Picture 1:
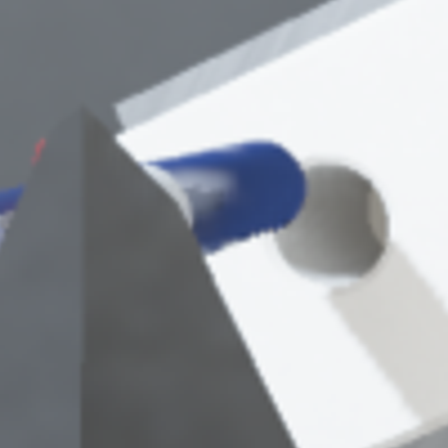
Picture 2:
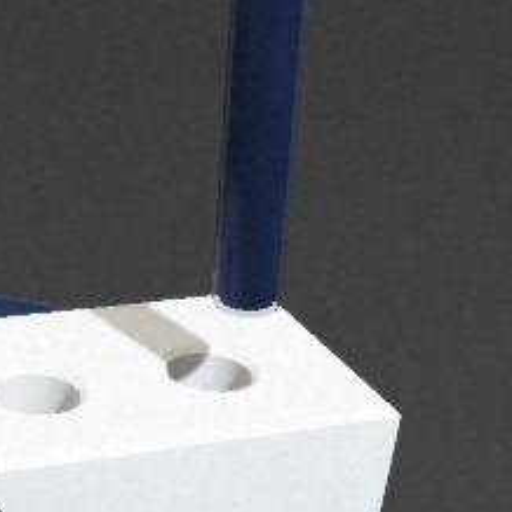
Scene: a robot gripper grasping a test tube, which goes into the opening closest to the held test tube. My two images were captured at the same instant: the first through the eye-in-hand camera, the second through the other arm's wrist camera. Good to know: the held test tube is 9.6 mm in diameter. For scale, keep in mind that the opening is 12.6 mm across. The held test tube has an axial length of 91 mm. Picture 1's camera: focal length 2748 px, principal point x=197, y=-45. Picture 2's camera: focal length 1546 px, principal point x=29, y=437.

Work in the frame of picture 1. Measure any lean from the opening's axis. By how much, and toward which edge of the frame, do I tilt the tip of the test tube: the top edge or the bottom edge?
2° toward the bottom edge

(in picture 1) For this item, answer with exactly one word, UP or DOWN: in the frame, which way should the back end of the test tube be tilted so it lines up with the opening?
UP

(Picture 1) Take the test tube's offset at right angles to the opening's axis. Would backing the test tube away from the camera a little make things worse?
Yes

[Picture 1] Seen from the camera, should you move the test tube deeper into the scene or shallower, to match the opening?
Shallower

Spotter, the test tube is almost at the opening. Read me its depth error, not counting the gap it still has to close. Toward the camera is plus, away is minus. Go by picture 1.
-3 mm

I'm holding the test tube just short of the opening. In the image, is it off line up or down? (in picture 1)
up

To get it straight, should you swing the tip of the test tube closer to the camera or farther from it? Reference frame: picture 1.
closer

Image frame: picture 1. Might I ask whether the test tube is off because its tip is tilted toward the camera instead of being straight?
No

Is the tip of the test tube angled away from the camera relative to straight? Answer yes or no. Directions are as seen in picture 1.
yes
